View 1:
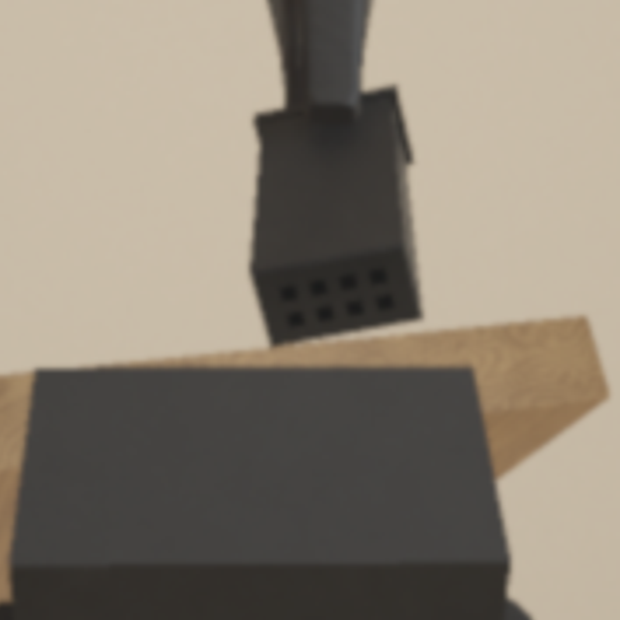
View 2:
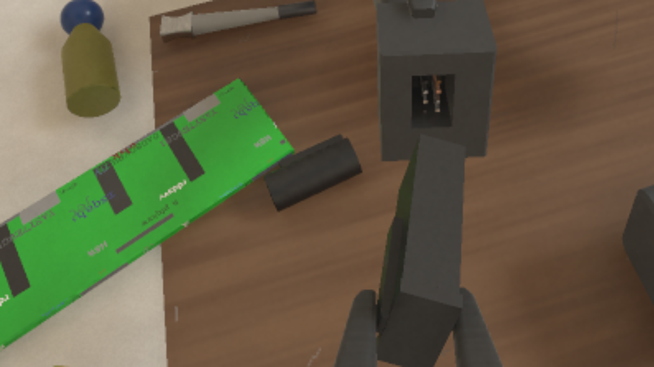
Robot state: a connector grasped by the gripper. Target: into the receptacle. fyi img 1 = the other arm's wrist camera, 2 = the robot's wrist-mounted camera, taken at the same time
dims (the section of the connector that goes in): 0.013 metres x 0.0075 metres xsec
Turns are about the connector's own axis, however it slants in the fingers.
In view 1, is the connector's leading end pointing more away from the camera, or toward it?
toward

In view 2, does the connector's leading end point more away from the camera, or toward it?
away

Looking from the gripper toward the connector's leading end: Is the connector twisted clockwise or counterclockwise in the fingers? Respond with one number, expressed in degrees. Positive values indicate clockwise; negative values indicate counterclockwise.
15.7

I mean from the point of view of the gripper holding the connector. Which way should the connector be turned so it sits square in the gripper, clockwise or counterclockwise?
counterclockwise

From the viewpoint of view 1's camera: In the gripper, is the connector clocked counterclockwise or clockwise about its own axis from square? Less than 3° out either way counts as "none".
counterclockwise

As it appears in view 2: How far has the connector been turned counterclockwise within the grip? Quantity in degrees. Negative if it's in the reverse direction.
-15.7
